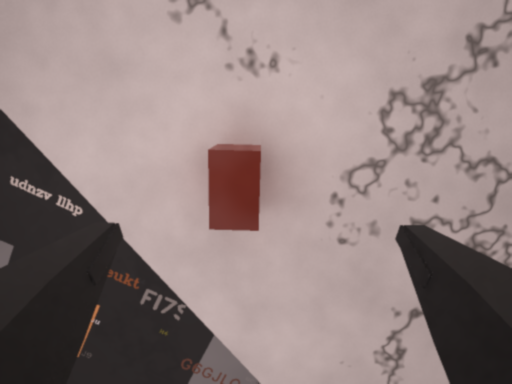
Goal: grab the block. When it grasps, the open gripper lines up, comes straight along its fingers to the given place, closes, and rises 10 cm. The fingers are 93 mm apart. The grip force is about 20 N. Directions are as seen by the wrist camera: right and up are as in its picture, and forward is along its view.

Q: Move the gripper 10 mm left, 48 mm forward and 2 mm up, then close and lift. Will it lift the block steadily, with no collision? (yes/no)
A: no

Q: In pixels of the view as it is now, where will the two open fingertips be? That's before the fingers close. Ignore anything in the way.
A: (144, 213) and (330, 214)

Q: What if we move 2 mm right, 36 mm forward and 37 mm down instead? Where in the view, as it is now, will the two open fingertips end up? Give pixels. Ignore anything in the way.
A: (160, 300) and (363, 302)

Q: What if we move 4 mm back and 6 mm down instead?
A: (115, 248) and (403, 251)
